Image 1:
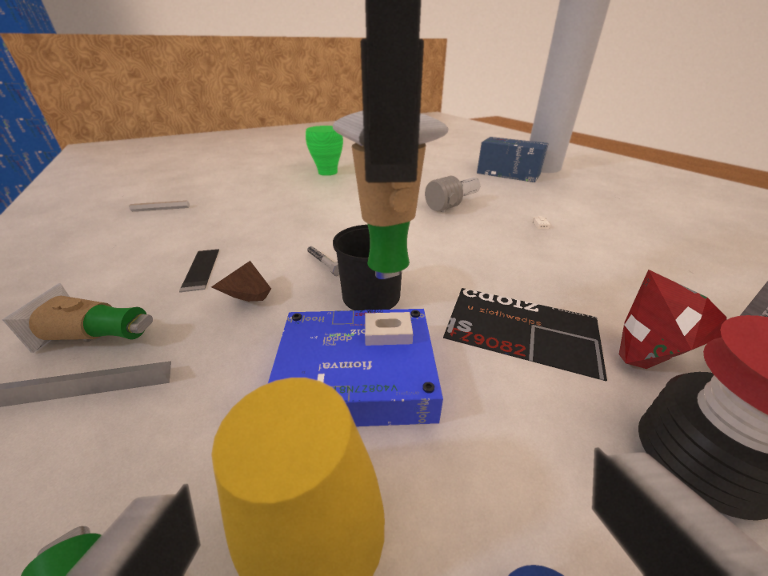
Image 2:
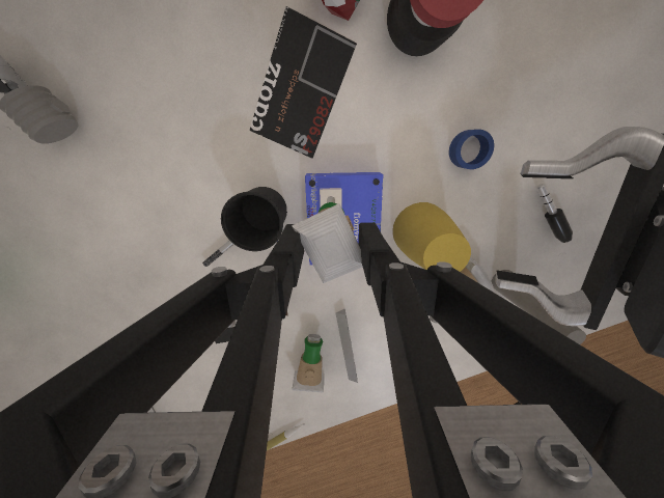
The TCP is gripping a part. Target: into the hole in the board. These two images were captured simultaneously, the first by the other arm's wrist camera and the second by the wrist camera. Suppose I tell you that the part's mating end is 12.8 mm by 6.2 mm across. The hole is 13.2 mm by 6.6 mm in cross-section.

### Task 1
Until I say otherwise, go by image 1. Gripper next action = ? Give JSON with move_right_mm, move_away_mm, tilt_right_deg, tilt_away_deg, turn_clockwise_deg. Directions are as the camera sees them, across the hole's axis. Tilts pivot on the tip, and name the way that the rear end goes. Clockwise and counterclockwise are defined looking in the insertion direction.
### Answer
{"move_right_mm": 0.0, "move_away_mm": 0.2, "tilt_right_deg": 0, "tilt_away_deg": -1, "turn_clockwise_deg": 24}

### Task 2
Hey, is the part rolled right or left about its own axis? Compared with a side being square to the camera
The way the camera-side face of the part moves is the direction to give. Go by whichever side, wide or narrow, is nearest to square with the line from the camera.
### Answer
right

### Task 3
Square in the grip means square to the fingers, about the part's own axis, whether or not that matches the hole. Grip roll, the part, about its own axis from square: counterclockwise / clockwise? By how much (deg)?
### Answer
counterclockwise, 24.2°
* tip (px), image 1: (388, 274)
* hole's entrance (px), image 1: (388, 322)
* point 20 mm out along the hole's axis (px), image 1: (388, 290)
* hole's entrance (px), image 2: (330, 204)
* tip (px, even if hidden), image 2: (331, 214)
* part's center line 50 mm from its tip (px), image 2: (331, 238)
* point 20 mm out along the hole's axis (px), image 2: (331, 210)
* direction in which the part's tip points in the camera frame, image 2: [0.00, -0.37, 0.93]
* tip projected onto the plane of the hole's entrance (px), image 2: (331, 204)
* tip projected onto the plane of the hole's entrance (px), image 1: (388, 323)

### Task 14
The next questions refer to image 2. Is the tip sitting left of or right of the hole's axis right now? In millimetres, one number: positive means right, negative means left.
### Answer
0.2
